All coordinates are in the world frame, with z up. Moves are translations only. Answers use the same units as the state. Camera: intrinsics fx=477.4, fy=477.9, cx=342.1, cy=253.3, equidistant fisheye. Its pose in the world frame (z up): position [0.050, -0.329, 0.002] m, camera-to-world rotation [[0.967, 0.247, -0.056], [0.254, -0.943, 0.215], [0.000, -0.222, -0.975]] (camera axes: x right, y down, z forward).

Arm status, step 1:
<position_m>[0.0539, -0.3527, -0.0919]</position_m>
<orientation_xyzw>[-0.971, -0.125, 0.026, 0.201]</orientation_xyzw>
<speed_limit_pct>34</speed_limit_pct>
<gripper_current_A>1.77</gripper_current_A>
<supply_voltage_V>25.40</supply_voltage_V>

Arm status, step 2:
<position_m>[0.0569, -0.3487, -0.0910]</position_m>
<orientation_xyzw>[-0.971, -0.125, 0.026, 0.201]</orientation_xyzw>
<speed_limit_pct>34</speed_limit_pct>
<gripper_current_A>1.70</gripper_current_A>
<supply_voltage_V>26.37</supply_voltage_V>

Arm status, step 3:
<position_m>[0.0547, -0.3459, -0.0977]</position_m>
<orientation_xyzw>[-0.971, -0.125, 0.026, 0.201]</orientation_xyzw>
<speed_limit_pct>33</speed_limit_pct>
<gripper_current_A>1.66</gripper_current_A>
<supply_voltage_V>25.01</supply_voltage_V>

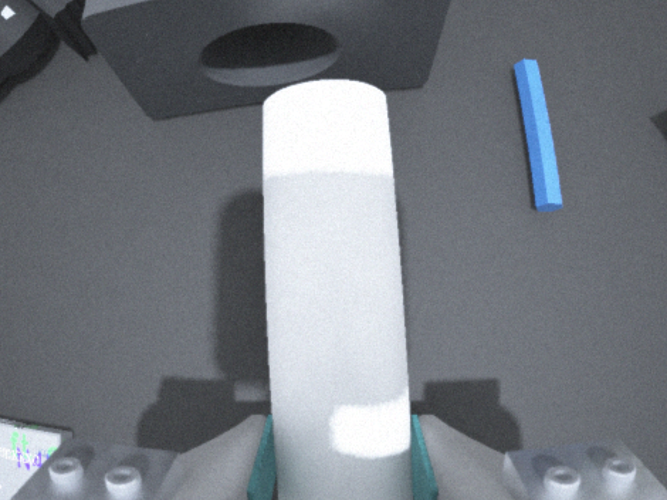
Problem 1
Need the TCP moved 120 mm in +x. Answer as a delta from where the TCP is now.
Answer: [0.1200, 0.0000, 0.0000]

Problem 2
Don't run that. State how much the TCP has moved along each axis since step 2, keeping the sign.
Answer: [-0.0022, 0.0028, -0.0067]

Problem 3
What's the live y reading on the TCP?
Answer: -0.3459 m

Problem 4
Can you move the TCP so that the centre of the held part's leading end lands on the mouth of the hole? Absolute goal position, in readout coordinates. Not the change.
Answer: [0.0407, -0.3410, -0.0924]
